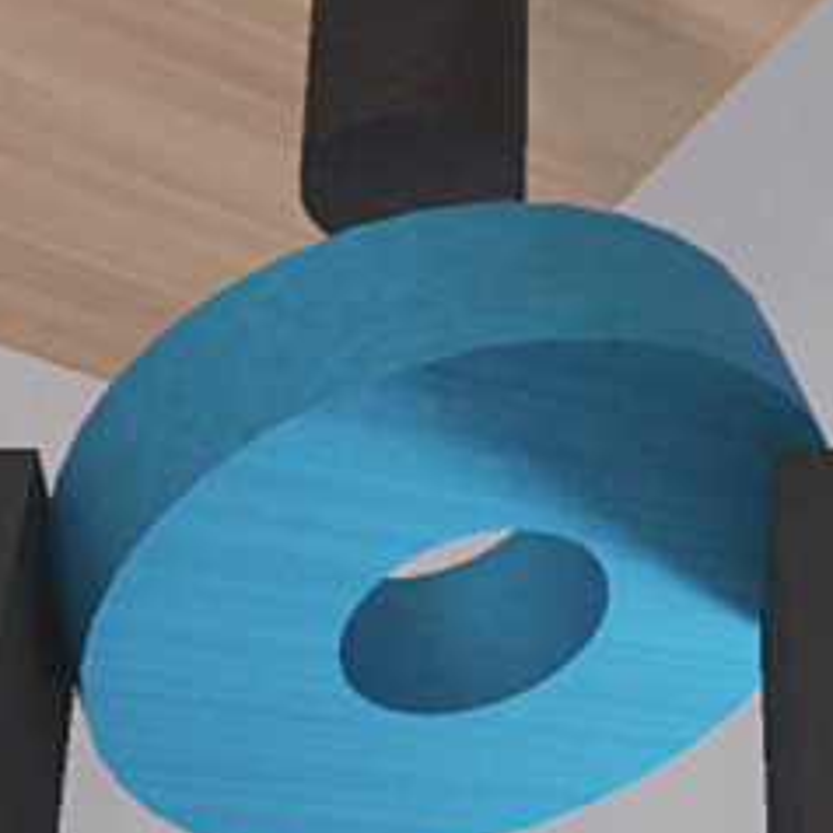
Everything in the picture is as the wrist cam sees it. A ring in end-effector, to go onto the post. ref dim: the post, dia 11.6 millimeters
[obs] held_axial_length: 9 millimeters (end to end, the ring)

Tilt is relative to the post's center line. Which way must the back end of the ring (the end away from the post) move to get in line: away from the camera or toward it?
Away from the camera

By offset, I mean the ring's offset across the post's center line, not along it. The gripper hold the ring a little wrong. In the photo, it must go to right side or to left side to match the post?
Left side

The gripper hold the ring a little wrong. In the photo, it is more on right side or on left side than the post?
Right side

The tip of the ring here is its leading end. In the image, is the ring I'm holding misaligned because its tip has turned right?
No

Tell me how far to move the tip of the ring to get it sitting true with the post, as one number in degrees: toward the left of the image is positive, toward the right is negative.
-17°

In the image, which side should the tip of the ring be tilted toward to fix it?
Right
